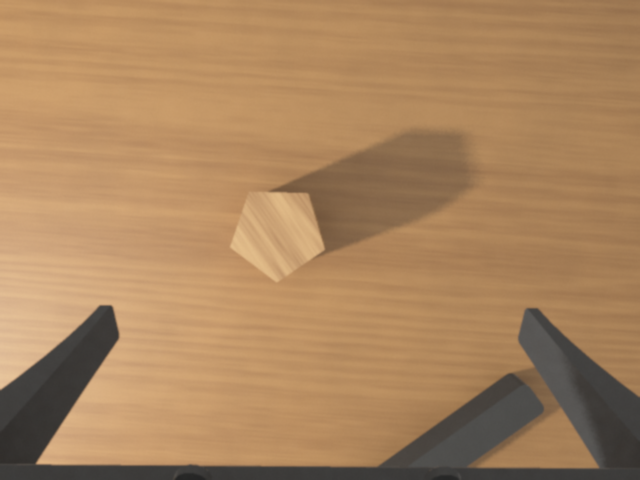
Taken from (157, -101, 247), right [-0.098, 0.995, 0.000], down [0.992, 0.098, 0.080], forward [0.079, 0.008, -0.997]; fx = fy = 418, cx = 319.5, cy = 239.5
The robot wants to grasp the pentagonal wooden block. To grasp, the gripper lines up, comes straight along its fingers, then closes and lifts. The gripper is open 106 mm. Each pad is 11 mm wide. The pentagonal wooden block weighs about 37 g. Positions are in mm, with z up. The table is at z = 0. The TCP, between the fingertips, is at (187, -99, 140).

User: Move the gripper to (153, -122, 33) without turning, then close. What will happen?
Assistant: It's held firmly, and lifts cleanly.

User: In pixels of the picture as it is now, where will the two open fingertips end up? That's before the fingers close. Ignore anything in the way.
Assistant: (176, 195) and (383, 197)

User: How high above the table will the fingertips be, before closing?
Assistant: 33 mm

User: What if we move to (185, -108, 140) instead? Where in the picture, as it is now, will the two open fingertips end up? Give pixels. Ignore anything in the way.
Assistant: (82, 310) and (487, 313)
